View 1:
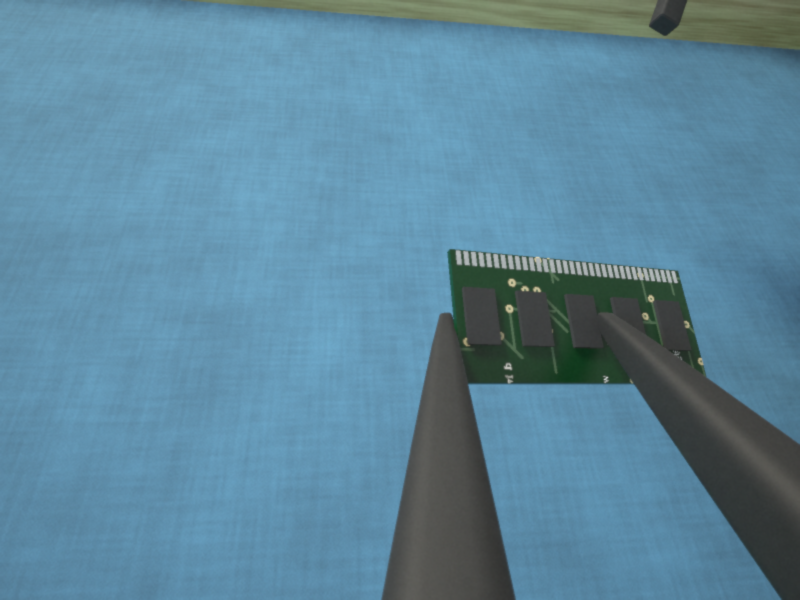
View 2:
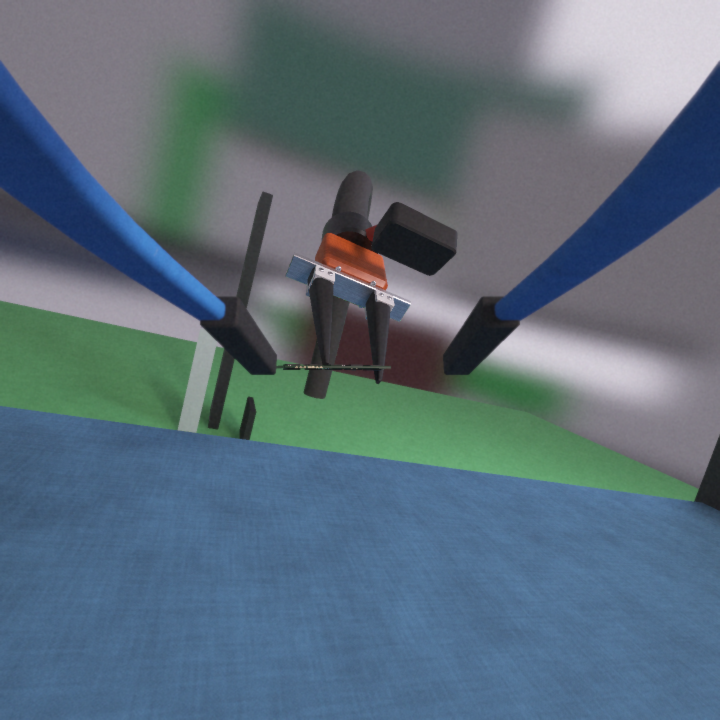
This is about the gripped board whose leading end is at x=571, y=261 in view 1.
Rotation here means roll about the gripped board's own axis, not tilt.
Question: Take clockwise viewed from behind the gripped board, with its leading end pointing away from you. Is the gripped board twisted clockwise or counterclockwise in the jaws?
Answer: clockwise

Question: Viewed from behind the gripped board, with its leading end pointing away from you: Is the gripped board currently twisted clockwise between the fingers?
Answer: yes

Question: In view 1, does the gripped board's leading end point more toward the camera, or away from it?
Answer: away

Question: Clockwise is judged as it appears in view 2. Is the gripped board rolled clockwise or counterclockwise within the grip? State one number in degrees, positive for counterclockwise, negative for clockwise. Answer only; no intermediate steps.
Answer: +17.8
